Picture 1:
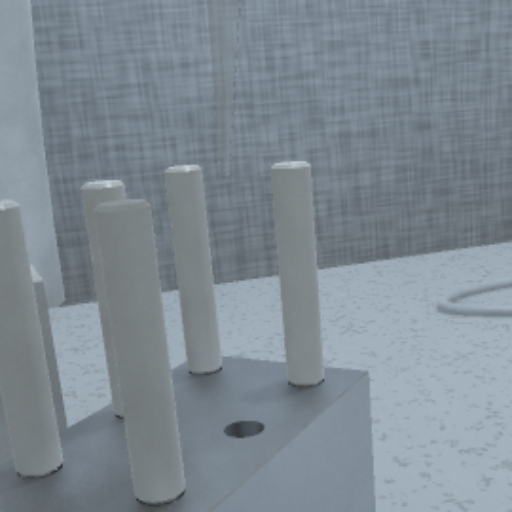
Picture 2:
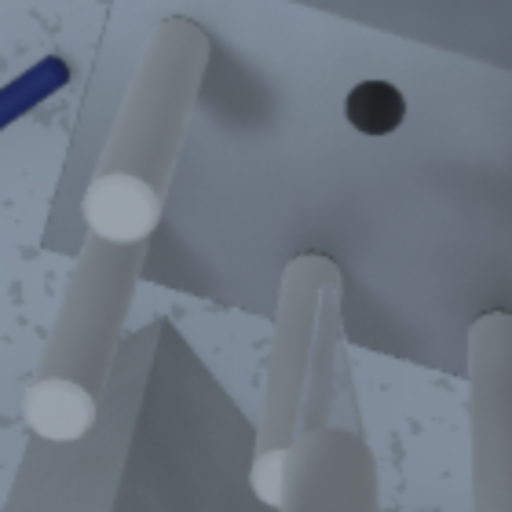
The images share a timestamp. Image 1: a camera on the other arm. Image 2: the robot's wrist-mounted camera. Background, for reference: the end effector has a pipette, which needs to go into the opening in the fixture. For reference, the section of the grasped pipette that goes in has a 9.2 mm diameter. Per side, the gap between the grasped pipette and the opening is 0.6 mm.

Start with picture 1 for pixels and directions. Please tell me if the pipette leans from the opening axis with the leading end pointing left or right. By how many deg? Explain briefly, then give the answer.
Leading end at x=224, y=177
30 mm back along its center line: x=223, y=40
If it were straight, that would be at x=211, y=41
The difference has a component of 12.1 px right
At about 4.55 px/mm, that's 12.1 / 4.55 = 2.7 mm
Its back end leans asin(2.7 / 30) = 5° that way, so its leading end points left
=> left, 5°
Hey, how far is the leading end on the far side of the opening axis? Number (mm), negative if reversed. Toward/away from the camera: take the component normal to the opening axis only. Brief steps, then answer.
Picture 1: leading end at x=224, y=177, opening at x=244, y=428
Picture 2: leading end at x=328, y=286, opening at x=375, y=107
Let g be the gap along the axis, d the offset away from picture 1's camera, and s the offset to the right in picture 1
s ≈ 1.1 mm
In picture 1 it looks 57.9 mm out along the axis: 0.92 g + 0.4 d = 57.9
In picture 2 it looks -4.5 mm across the axis (right is positive): -0.95 d - 0.32 s = -4.5
Solving: g = 61.0 mm, d = 4.4 mm
=> 4.4
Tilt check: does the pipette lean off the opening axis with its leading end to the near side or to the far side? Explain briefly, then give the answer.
If it were straight, the pipette would be seen about 85° from end-on
It's seen about 80° from end-on
Its back end leans 85 - 80 = 5° to the near side, so its leading end points to the far side
=> far side
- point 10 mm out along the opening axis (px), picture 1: x=240, y=391
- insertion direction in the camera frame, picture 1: [0.08, 0.96, 0.28]
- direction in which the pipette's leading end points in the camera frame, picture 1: [-0.02, 0.94, 0.35]
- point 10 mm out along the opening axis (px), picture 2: x=373, y=132
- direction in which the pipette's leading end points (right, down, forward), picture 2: [0.01, -0.31, 0.95]
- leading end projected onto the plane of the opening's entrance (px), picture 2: x=348, y=107
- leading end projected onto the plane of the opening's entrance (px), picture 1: x=248, y=421
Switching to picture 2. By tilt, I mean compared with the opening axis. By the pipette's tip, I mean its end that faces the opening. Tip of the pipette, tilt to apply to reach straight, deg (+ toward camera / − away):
6°
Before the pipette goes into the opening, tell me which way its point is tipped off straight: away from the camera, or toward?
Away
